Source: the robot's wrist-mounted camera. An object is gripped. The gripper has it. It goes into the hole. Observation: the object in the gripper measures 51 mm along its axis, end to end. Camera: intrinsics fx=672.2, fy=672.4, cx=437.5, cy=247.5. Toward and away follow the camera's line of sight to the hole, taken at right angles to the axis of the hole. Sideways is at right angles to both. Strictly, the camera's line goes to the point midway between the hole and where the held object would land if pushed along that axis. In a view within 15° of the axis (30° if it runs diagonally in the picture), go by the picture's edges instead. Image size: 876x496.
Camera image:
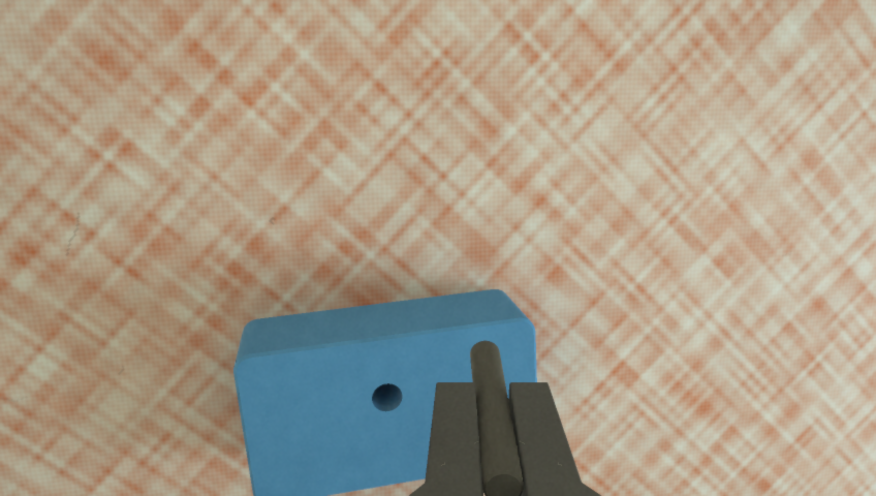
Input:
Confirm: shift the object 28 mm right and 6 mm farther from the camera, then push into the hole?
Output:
Not yet. That move goes the wrong way. Swing the object's rear end 12° right, pivoting on its tip. Move the object 28 mm left and 6 mm farther from the camera. Then guide it straight in.
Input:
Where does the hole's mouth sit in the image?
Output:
(387, 397)
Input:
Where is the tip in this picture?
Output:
(484, 352)
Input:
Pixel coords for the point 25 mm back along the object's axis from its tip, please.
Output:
(492, 407)
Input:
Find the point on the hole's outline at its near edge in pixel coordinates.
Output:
(381, 385)
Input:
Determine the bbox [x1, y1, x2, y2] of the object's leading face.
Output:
[472, 341, 497, 364]
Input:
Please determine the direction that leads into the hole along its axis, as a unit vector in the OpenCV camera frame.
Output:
[-0.19, -0.25, 0.95]
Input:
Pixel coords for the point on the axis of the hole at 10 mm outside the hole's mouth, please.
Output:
(391, 415)
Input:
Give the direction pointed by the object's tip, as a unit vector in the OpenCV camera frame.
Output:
[0.00, -0.33, 0.94]
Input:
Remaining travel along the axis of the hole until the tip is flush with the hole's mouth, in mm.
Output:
11 mm
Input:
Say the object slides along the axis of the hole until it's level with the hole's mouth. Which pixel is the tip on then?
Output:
(474, 336)
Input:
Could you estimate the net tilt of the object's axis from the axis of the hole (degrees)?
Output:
12
